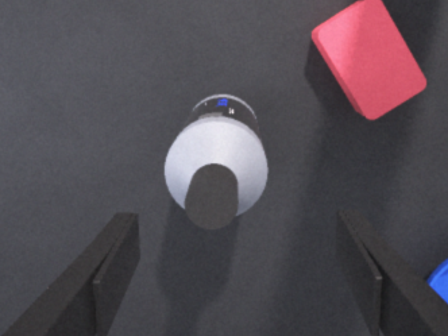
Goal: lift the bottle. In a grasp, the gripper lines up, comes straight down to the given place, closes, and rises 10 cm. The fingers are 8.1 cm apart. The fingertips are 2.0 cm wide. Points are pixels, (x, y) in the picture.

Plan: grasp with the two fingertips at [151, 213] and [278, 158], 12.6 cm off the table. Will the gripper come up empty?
No.
